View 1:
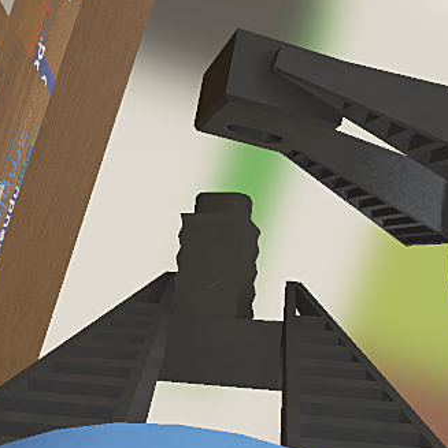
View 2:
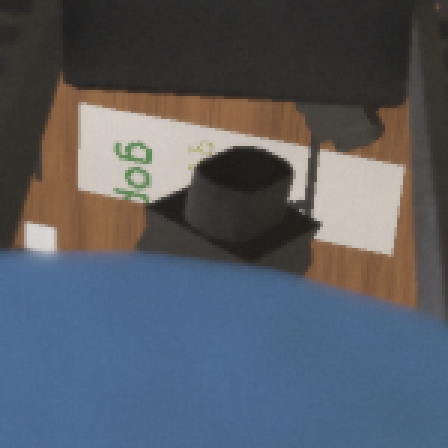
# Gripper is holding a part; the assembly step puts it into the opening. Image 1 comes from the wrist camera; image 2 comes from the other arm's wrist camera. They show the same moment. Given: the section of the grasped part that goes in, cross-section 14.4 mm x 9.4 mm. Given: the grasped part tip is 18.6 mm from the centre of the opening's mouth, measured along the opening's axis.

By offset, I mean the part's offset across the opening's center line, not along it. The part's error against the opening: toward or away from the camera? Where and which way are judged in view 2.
Away
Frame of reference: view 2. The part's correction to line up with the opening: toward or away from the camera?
Toward
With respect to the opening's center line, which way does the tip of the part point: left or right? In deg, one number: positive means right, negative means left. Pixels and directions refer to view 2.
9.9
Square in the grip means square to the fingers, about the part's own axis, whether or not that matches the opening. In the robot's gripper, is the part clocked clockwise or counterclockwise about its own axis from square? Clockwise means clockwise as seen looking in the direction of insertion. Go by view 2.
Counterclockwise
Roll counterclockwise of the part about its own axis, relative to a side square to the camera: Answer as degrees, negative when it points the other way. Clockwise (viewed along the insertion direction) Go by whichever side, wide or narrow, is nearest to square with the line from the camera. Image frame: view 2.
28.9
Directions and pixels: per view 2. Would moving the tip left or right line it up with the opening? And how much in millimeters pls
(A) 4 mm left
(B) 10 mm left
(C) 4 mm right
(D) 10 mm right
C
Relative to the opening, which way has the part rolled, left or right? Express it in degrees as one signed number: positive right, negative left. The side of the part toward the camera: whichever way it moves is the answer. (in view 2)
-31.6
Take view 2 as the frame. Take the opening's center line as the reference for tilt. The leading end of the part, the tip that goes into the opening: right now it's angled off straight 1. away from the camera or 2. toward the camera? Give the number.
1
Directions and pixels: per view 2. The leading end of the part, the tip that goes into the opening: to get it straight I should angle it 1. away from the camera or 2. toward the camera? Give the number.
2
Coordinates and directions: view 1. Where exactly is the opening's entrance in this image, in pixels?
[253, 134]
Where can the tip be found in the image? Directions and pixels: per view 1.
[224, 197]
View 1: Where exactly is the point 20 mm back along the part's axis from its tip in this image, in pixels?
[217, 274]
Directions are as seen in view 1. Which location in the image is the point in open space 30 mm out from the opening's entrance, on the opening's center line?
[232, 246]
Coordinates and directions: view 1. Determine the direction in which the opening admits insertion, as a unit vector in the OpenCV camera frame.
[0.19, -0.98, -0.01]
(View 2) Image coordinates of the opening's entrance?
[286, 51]
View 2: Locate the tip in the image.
[245, 168]
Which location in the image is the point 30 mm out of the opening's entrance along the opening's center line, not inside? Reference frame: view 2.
[275, 274]
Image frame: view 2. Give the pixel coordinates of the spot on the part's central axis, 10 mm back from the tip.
[229, 238]
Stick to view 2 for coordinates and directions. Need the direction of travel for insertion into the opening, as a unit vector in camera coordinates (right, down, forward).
[0.03, -0.94, -0.34]
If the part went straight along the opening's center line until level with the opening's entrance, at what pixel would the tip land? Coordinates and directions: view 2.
[251, 30]
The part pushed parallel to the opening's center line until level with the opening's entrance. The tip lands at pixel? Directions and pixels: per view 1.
[238, 125]
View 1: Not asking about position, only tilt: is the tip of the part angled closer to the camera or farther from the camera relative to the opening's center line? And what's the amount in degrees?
8.8 deg farther
